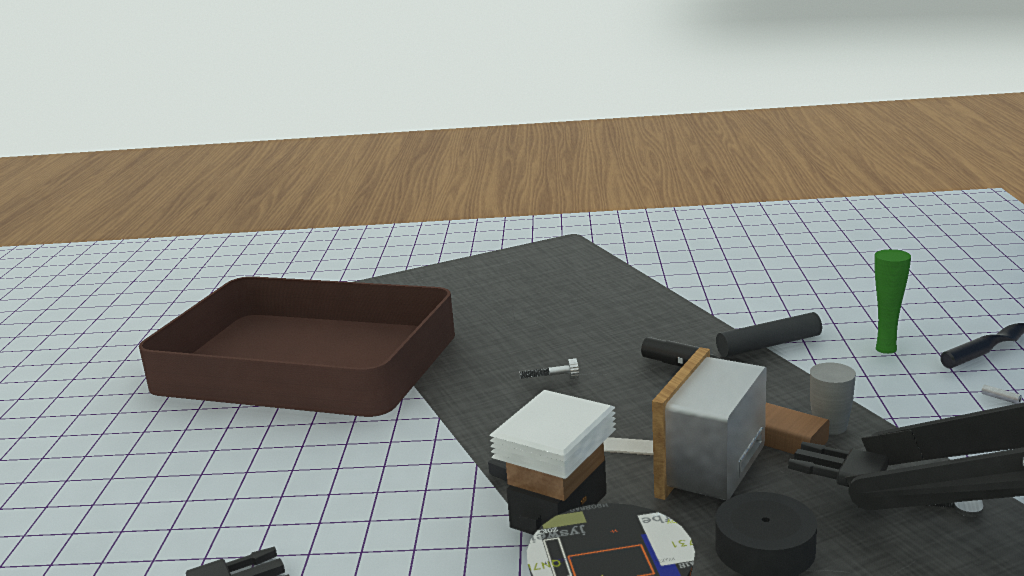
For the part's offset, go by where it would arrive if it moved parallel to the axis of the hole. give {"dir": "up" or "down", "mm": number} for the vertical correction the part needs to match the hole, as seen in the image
{"dir": "down", "mm": 4.2}
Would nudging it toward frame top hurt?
Yes
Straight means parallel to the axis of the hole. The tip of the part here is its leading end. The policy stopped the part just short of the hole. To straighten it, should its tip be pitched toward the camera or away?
Its tip should be pitched away from the camera.
